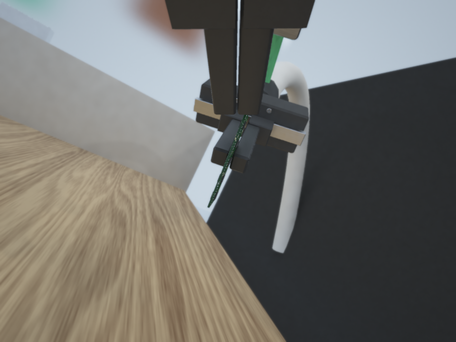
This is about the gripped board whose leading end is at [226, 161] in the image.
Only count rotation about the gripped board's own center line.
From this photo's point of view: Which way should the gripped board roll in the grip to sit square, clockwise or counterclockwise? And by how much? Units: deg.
counterclockwise, 4 deg
